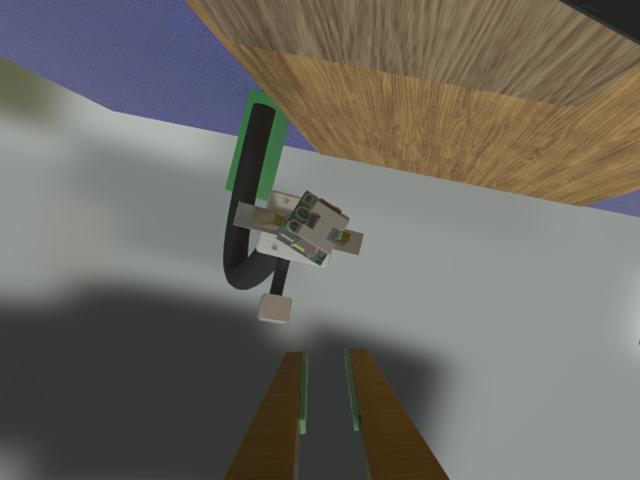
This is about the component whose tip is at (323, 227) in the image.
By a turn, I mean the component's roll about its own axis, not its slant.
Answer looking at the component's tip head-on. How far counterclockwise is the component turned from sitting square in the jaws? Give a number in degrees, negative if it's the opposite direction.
-18
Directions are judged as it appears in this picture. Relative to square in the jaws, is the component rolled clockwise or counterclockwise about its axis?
clockwise
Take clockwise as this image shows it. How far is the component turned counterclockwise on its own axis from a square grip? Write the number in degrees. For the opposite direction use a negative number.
-18
